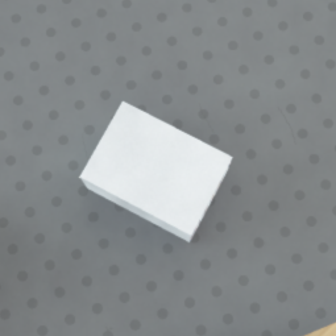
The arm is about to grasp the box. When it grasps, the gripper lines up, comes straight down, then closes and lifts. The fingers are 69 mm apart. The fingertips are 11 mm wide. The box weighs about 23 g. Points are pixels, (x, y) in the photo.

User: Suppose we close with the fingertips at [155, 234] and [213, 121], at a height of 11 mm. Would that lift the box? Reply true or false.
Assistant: true
